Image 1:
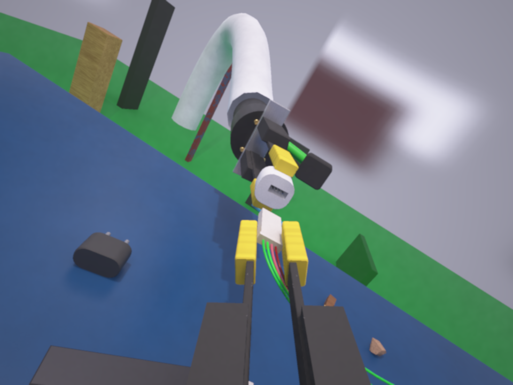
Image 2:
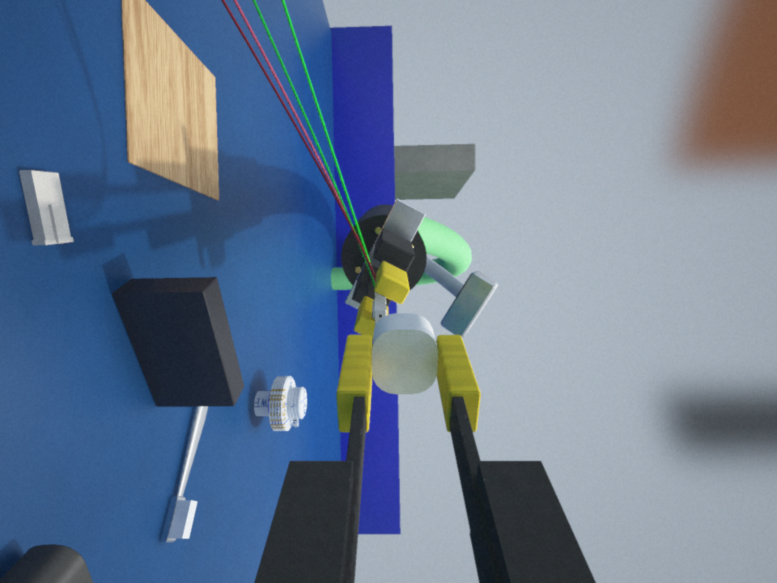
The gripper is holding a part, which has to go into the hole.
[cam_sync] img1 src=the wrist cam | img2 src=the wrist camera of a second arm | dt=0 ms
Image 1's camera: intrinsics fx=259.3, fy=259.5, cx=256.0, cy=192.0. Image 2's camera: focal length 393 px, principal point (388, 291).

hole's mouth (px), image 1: (277, 192)
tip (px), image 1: (269, 215)
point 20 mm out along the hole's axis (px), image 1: (279, 205)
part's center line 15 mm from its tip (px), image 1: (269, 228)
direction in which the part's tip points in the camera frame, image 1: [0.05, -0.40, 0.91]
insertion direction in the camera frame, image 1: [0.02, -0.40, 0.92]
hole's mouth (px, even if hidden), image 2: (405, 338)
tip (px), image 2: (380, 324)
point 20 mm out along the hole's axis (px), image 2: (403, 319)
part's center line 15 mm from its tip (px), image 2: (380, 313)
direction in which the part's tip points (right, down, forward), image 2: [0.02, 0.27, -0.96]
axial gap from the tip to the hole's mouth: 18 mm
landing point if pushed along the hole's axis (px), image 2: (380, 341)
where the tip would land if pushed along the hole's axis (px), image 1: (269, 203)
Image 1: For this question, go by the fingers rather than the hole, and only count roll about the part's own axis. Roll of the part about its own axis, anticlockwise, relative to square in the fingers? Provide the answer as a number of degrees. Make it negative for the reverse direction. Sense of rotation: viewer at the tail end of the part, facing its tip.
-30
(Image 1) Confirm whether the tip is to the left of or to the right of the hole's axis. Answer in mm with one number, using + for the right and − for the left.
-7
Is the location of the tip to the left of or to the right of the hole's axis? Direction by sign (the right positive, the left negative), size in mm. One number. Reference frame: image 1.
-7
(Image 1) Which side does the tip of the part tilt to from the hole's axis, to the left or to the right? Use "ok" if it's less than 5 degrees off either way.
ok
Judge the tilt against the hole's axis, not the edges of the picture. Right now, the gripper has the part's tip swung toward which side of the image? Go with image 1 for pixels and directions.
Right
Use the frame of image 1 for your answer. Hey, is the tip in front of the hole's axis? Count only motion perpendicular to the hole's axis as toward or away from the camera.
no
